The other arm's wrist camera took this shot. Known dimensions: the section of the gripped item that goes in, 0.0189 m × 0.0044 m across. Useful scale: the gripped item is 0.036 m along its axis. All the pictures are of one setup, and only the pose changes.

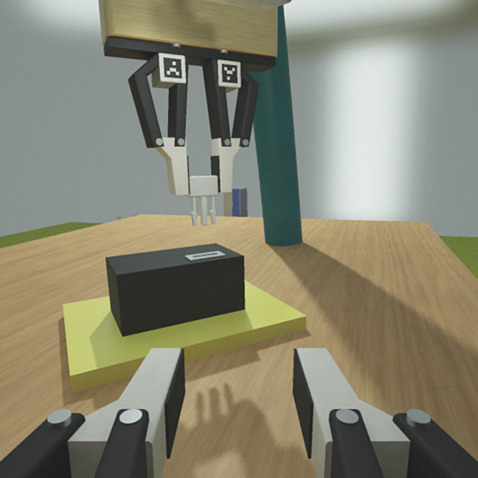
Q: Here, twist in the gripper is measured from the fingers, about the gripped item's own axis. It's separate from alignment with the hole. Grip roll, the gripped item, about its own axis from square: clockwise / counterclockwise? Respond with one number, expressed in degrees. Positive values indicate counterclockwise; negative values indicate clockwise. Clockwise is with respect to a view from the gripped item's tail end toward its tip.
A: 0

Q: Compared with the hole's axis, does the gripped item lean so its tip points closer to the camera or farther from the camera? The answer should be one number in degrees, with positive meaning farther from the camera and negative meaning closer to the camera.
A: 0

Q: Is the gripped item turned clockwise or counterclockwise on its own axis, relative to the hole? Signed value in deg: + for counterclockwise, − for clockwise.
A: 0

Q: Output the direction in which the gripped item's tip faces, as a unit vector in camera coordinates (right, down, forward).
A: [0.02, 0.98, 0.20]

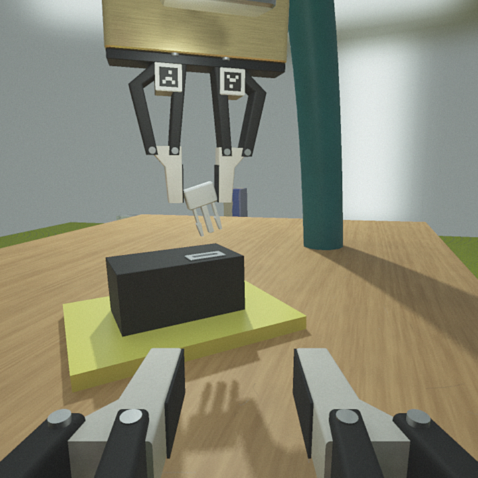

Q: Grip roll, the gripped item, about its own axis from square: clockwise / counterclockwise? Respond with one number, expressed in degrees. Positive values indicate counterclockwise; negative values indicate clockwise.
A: 10

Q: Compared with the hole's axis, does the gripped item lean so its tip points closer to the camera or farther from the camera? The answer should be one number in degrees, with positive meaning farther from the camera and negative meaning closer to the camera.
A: 6

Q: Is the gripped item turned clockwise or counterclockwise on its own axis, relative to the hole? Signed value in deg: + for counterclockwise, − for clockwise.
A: -3

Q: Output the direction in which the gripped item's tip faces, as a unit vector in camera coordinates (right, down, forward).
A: [0.25, 0.92, 0.31]

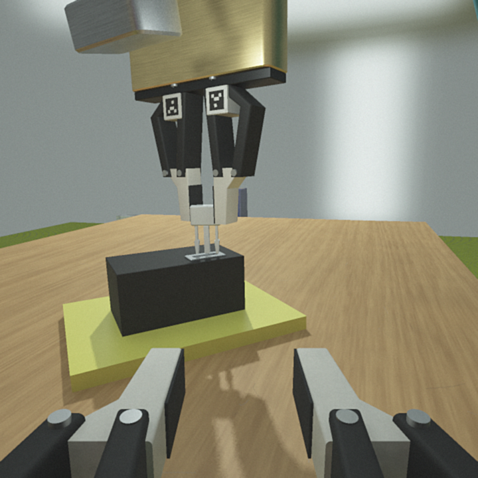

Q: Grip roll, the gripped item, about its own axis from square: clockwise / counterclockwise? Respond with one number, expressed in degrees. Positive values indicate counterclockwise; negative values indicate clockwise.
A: 31

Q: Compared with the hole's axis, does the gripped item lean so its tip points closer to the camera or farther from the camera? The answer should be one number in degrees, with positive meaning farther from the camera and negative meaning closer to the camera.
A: 0

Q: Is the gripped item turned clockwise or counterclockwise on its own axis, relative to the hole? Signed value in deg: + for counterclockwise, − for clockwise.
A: -30

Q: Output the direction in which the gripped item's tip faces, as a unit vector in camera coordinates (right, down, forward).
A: [0.02, 0.98, 0.20]

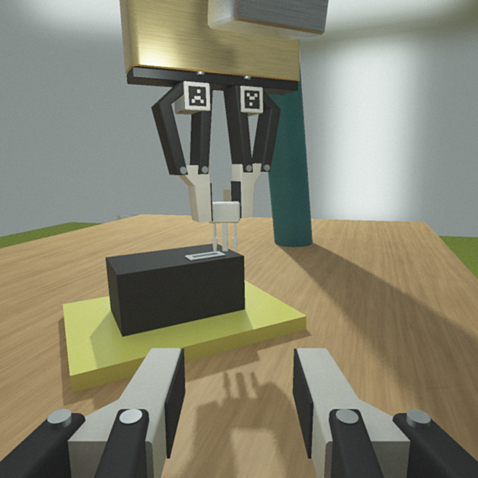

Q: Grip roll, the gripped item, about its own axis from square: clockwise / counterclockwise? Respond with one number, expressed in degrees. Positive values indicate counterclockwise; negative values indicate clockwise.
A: -30

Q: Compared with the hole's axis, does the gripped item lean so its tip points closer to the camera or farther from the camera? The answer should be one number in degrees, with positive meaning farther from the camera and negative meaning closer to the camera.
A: 0

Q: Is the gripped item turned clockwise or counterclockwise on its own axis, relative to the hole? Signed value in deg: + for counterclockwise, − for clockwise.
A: -30

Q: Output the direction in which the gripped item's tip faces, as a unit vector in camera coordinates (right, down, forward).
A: [0.02, 0.98, 0.20]

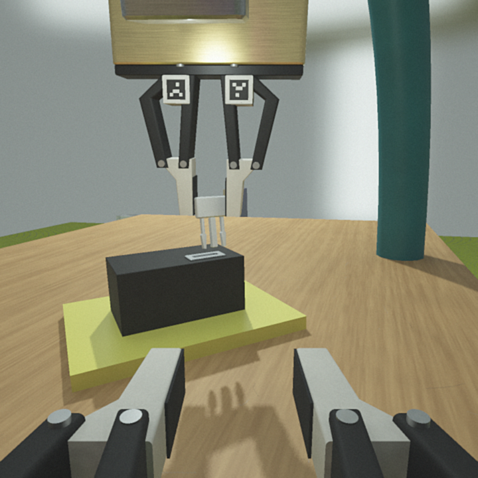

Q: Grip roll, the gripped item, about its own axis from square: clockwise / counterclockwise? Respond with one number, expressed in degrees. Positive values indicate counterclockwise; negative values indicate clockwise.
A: 31

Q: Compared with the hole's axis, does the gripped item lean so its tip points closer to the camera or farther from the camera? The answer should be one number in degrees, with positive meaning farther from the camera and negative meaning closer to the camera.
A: -8

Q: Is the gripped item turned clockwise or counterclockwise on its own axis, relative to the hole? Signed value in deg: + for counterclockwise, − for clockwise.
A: 0

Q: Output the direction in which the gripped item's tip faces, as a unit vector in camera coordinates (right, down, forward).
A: [0.08, 0.99, 0.07]
